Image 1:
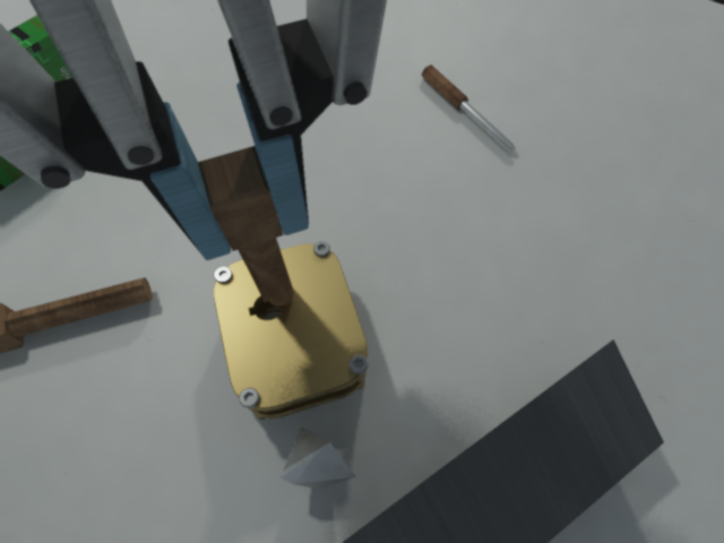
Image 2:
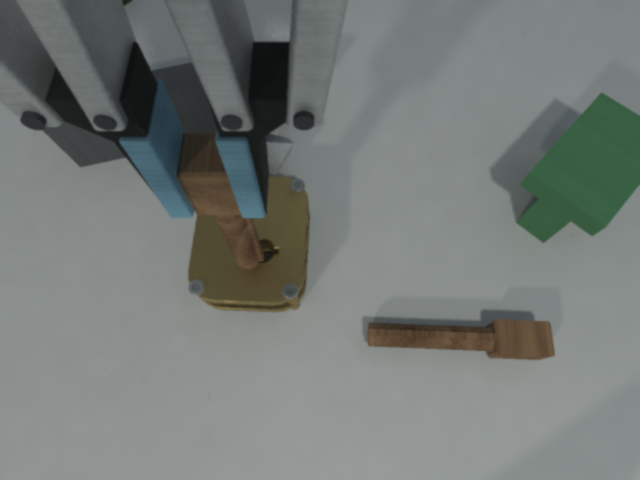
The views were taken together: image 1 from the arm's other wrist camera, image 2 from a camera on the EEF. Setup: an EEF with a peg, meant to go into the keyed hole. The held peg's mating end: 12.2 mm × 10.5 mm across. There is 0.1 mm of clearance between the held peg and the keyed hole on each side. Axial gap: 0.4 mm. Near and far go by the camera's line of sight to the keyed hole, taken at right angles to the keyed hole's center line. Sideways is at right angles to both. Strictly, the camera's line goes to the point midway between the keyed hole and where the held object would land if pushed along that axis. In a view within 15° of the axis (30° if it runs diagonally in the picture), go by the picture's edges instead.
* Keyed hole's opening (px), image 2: x=262, y=250
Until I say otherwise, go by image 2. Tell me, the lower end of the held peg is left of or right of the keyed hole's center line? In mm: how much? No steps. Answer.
Left, 7 mm
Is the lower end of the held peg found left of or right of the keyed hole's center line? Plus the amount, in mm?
Left, 7 mm
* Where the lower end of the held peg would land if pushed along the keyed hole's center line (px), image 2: x=248, y=258
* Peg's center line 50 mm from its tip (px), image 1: x=255, y=230
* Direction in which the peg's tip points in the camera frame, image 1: [0.00, 0.41, 0.91]
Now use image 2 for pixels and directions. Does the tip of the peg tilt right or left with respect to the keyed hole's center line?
Left
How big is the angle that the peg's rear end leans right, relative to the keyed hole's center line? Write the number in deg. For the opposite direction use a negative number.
3
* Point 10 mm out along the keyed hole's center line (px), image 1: x=263, y=295
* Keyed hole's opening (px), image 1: x=268, y=306
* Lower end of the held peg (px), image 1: x=280, y=293
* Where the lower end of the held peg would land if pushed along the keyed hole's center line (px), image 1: x=280, y=293
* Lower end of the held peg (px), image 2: x=247, y=258
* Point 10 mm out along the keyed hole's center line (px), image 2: x=258, y=242
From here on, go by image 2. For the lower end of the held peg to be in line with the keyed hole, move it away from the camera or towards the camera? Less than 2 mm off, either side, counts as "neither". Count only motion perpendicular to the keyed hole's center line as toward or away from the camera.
neither
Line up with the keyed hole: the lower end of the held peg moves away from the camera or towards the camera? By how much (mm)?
0 mm
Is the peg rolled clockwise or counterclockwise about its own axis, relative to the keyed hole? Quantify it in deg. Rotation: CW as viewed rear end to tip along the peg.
Counterclockwise, 3°
